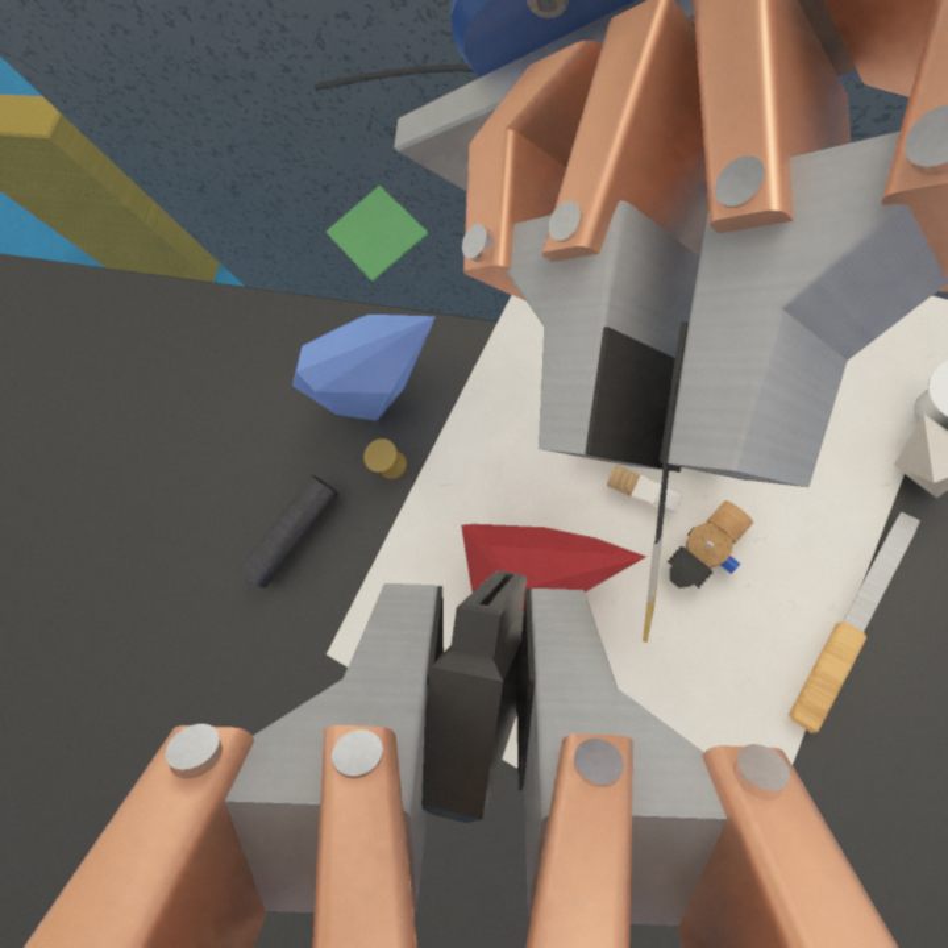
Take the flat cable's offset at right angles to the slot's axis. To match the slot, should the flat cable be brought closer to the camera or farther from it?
Farther
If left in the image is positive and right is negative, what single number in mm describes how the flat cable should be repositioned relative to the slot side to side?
+19.2 mm
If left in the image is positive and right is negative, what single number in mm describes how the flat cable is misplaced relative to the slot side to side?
-19.2 mm
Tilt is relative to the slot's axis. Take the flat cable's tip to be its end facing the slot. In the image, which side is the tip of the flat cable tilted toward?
Right
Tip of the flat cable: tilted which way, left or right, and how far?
2.0° to the right
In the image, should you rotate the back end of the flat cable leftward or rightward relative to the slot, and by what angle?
Rightward, 2.0°
